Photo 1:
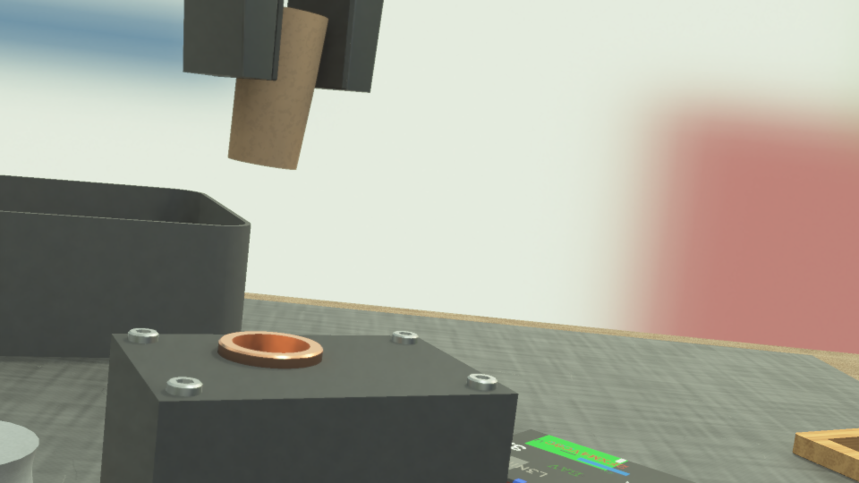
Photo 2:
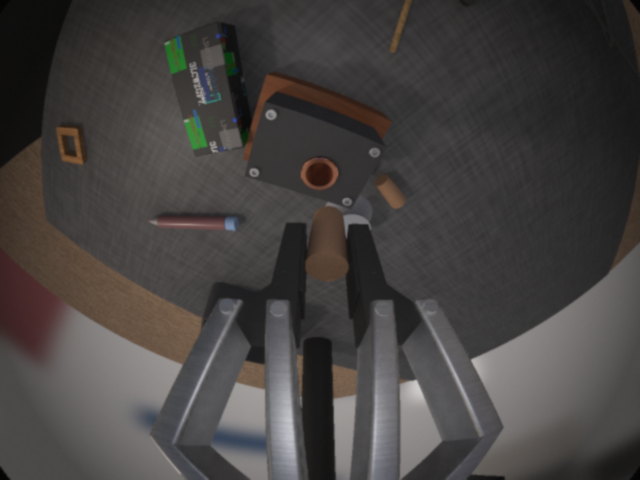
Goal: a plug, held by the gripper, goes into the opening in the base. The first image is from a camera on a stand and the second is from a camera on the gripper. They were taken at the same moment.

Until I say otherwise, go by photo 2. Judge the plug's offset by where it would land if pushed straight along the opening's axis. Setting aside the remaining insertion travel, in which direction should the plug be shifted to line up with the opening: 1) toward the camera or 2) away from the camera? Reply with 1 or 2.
1
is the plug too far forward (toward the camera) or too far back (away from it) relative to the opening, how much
too far back, 3.4 mm
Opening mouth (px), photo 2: [319, 174]
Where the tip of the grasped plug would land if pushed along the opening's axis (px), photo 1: [245, 341]
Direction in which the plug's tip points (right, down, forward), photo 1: [-0.18, 0.98, 0.11]
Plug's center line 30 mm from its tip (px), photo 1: [286, 15]
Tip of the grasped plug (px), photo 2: [328, 218]
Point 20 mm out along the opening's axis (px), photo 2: [319, 193]
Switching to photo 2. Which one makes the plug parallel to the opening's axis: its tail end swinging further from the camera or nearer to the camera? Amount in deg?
Further, 2.3°
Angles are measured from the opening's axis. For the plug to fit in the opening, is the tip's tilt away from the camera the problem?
Yes
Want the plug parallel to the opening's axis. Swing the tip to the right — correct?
No
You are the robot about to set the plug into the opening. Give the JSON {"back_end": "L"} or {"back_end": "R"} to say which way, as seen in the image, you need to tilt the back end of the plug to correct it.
{"back_end": "R"}
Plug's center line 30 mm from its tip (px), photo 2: [326, 265]
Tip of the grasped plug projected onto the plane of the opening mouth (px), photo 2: [326, 179]
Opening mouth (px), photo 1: [271, 343]
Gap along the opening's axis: 37.1 mm
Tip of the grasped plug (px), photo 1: [262, 163]
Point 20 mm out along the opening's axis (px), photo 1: [280, 248]
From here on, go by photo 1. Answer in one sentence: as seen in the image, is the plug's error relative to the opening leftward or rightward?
Its error is leftward.
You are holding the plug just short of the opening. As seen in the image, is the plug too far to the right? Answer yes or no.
No
